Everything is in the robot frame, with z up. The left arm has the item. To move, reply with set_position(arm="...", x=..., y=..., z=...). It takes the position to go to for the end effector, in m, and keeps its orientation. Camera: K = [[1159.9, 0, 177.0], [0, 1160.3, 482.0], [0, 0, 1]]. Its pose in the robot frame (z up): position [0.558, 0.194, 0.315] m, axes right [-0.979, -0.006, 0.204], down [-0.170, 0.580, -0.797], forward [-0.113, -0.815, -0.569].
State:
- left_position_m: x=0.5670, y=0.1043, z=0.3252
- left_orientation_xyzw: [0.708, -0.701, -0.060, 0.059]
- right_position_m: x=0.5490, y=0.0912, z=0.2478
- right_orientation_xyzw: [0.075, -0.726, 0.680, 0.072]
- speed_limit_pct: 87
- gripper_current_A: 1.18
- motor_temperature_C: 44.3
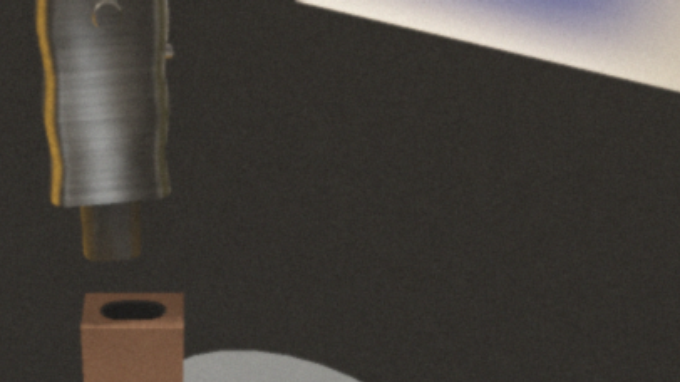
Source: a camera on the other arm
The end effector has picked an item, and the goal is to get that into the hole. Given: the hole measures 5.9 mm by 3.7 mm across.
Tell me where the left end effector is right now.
x=0.5670, y=0.1043, z=0.3252

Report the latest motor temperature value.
44.3 C

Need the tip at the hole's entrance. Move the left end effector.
set_position(arm="left", x=0.5640, y=0.1004, z=0.3180)
